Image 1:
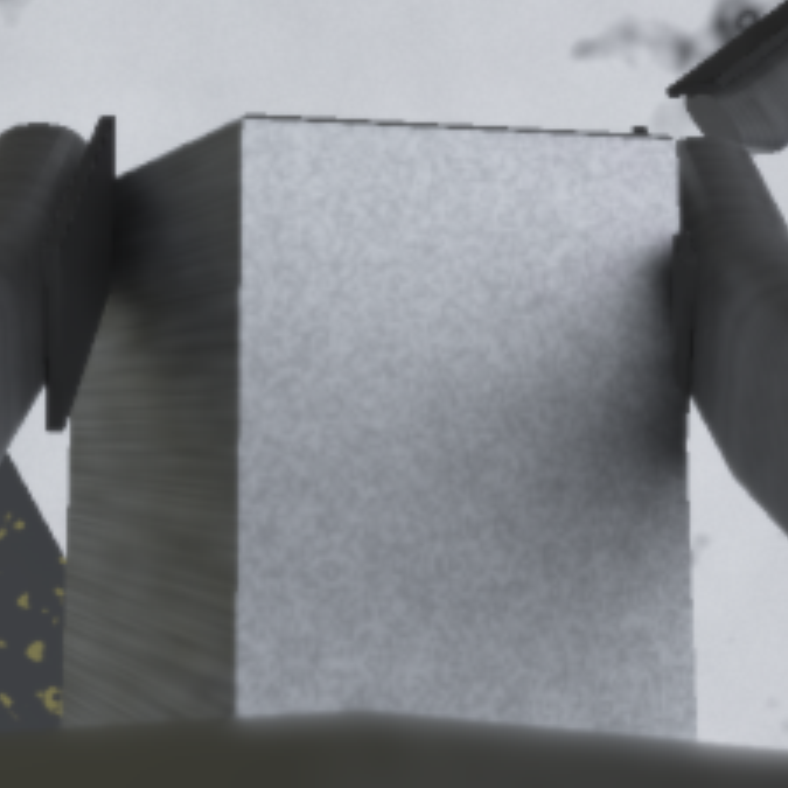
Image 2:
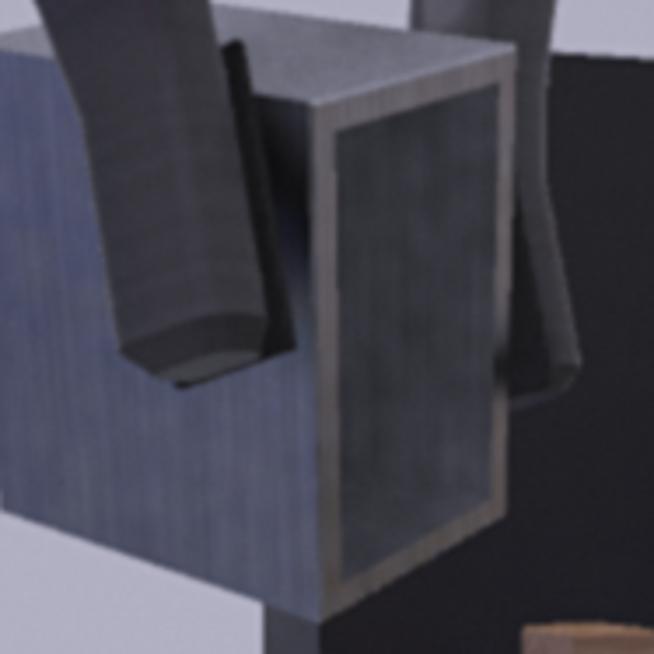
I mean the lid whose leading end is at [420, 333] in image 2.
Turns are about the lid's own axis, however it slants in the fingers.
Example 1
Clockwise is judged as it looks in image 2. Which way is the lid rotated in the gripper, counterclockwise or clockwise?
counterclockwise

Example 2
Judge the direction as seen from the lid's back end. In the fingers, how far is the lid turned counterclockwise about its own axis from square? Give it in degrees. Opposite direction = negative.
-20
